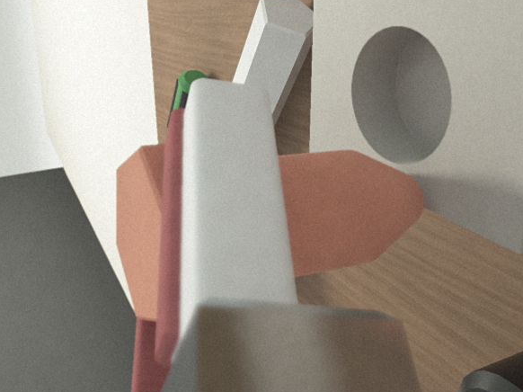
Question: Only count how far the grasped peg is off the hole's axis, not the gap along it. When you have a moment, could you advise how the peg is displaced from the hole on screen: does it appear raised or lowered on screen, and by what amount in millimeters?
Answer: Lowered, 17.8 mm

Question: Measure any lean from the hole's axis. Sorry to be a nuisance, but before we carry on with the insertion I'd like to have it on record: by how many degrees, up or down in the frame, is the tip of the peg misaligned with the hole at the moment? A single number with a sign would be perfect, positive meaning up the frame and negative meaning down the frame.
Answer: -4.3°

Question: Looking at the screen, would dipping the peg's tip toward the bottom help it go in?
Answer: No

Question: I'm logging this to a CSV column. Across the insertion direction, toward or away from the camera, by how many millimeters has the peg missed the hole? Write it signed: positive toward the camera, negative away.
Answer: -2.9

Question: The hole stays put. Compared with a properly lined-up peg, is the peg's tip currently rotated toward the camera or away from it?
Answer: The tip is rotated 2.6° away from the camera.

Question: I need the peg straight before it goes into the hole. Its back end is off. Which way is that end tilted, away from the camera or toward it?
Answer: Toward the camera.
